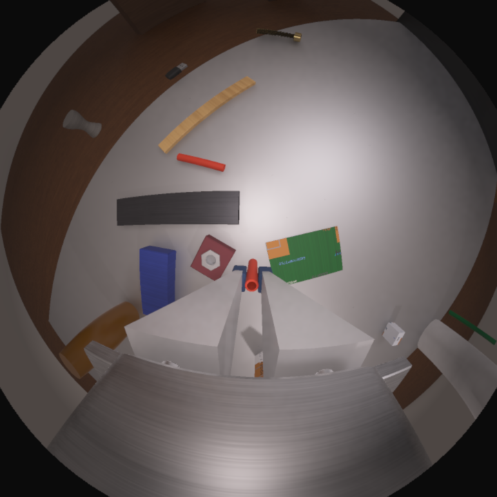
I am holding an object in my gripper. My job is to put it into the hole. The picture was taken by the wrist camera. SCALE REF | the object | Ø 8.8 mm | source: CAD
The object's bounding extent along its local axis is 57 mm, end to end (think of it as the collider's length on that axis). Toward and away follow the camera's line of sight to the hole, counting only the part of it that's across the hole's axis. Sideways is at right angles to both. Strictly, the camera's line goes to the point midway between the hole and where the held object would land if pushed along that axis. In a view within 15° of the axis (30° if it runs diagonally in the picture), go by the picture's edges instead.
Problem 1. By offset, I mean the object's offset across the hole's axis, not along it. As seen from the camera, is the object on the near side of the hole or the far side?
near
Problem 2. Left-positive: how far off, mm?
-38.4 mm
